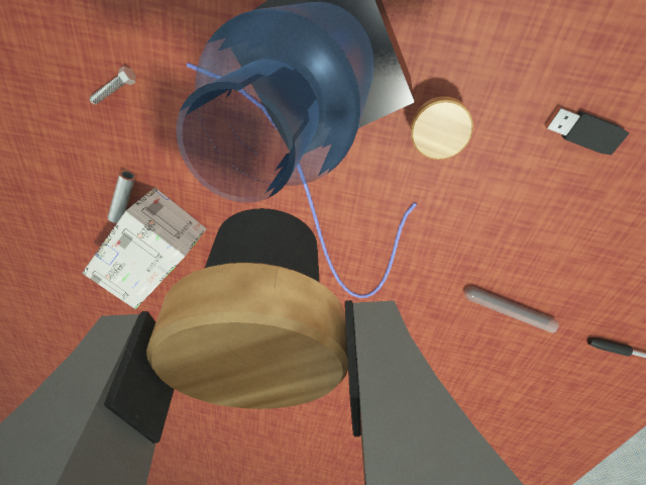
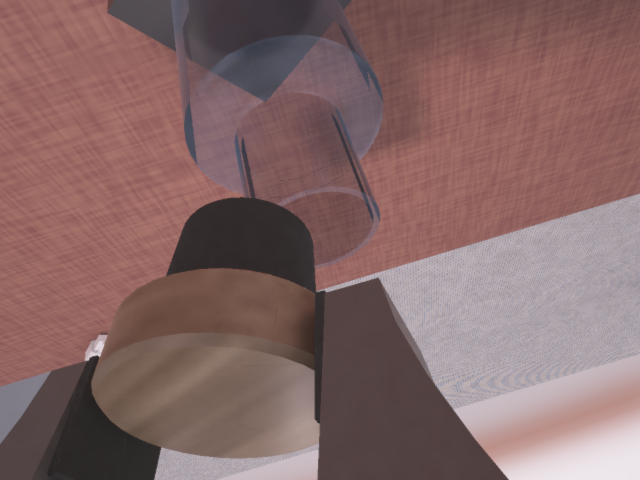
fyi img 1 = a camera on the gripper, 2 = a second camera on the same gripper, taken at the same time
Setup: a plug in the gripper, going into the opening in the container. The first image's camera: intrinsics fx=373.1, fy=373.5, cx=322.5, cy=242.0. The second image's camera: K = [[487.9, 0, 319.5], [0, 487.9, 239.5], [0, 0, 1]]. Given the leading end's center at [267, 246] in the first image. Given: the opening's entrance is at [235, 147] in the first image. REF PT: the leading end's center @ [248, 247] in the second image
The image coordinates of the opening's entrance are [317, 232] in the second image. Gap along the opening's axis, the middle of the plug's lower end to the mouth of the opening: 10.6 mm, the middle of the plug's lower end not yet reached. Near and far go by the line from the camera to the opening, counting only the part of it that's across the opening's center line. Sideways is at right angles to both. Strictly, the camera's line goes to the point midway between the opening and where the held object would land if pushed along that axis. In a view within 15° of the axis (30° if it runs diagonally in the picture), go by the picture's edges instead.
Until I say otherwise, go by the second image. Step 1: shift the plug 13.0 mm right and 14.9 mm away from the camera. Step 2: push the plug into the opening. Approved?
No. Swing the plug's rear end 12° right and 9° away from the camera, pivoting on its leading end. Then make that move, and push it straight in.
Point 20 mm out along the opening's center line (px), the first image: [193, 187]
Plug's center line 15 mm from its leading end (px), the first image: [259, 304]
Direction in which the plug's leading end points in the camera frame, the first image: [0.00, -0.71, 0.70]
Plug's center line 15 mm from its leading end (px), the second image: [237, 322]
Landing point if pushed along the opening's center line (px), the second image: [239, 199]
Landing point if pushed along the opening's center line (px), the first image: [280, 221]
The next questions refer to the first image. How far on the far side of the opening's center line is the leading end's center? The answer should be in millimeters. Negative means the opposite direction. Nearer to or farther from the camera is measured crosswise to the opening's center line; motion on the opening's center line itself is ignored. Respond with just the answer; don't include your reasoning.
+9.0
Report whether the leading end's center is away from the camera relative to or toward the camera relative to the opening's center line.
Away
